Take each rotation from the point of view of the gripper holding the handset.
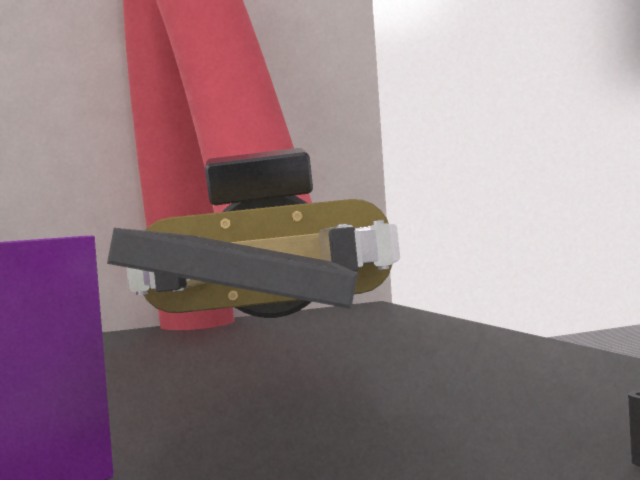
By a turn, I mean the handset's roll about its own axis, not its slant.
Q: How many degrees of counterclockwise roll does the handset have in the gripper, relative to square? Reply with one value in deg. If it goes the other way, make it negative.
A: 17
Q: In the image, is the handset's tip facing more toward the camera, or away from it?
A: toward
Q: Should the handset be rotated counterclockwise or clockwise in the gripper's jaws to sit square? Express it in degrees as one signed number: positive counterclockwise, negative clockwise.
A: -17
